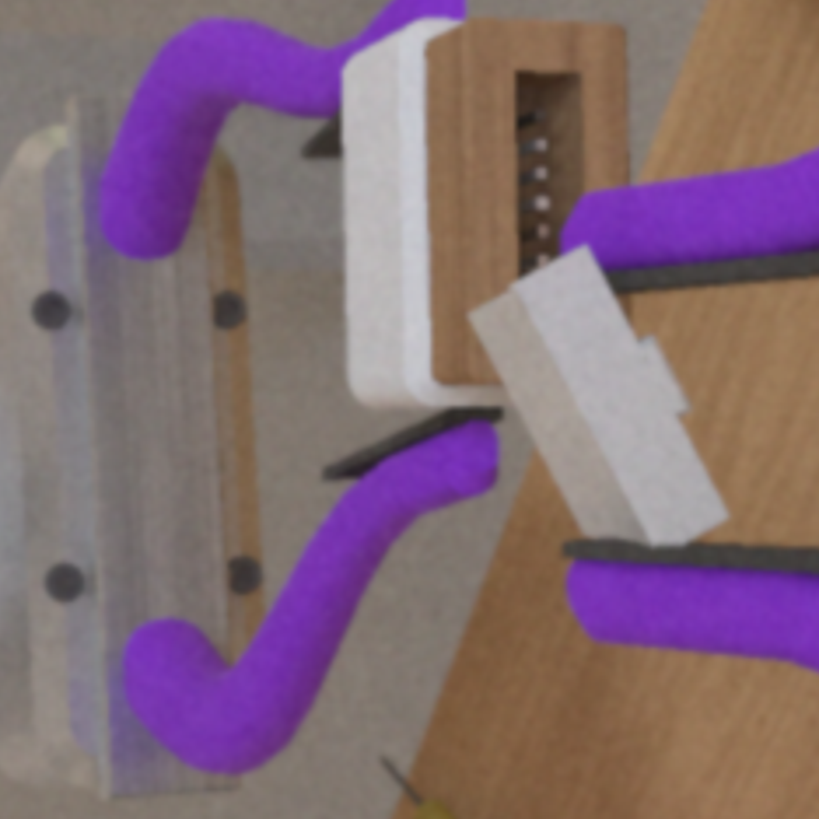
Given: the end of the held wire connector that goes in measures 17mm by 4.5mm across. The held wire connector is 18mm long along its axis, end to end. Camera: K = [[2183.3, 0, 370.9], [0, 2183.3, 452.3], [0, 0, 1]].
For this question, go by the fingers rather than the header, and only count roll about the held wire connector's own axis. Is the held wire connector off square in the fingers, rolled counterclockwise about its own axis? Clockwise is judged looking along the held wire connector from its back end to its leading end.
Yes
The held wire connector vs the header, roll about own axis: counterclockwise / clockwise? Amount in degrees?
Counterclockwise, 27 deg
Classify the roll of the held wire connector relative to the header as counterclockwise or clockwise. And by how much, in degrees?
Counterclockwise, 27 deg
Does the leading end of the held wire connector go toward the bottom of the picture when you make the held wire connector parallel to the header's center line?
No
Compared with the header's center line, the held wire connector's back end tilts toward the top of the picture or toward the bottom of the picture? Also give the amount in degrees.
Up, 2 deg
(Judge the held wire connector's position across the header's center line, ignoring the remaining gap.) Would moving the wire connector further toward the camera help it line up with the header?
No
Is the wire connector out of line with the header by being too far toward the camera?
Yes
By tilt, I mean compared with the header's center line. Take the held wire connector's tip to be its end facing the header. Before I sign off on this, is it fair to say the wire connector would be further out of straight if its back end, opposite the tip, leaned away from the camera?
No
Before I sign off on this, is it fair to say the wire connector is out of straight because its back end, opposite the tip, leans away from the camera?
No
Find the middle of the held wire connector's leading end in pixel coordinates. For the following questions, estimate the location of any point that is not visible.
(553, 409)
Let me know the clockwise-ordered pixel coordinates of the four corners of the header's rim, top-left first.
(513, 70), (582, 72), (587, 329), (518, 329)
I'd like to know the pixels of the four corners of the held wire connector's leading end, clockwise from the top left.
(466, 314), (523, 283), (640, 503), (583, 535)
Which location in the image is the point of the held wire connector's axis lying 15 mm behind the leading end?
(610, 402)
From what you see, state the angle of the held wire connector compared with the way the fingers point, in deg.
27 deg
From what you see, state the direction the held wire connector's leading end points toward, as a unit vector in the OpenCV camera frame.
[-0.15, 0.01, 0.99]
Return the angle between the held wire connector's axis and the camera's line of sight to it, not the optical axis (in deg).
13 deg
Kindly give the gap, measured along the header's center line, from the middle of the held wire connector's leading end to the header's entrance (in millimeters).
1.2 mm
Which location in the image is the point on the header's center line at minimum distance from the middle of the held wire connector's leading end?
(557, 198)
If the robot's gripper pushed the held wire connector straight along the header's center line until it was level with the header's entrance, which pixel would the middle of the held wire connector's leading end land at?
(547, 410)
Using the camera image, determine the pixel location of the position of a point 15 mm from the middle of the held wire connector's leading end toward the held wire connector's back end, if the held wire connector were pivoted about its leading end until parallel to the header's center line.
(649, 406)
